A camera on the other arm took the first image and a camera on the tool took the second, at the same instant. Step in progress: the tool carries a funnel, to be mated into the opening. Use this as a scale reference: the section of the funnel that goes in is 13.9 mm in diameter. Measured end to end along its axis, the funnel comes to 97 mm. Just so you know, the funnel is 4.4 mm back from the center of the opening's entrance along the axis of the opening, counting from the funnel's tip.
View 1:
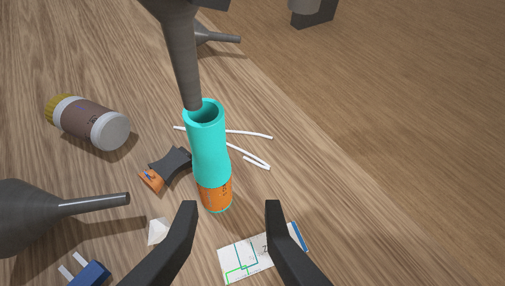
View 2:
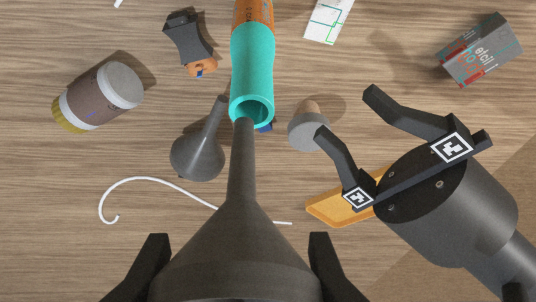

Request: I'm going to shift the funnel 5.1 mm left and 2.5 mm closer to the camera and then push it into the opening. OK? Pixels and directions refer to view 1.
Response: No. That move goes the wrong way. Shift the funnel 5.1 mm right and 2.5 mm closer to the camera. Then push it straight in.
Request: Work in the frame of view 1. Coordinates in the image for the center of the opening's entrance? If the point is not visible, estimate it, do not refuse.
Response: (203, 111)
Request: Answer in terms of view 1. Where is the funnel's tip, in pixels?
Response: (193, 104)
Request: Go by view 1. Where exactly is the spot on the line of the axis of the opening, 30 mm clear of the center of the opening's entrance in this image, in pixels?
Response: (196, 69)
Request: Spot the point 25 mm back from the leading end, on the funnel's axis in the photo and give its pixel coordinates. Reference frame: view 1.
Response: (186, 68)
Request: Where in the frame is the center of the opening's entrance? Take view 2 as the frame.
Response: (251, 112)
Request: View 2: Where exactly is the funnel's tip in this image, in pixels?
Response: (244, 123)
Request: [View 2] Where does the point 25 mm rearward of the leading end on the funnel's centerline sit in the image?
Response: (242, 159)
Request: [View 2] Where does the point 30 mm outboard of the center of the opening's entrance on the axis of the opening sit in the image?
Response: (250, 155)
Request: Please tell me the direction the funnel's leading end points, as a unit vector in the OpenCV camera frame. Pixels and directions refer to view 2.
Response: [-0.02, -0.77, 0.64]
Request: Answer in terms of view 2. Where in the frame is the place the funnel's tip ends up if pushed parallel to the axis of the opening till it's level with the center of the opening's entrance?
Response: (244, 118)
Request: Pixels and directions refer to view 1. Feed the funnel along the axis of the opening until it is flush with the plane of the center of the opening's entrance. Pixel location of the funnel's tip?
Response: (194, 110)
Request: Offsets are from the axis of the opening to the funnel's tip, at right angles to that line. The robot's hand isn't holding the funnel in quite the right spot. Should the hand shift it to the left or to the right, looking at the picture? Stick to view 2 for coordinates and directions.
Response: It should shift it to the right.
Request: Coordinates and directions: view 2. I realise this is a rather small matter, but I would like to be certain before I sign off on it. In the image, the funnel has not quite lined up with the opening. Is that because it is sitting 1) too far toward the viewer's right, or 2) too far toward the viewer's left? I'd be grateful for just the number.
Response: 2
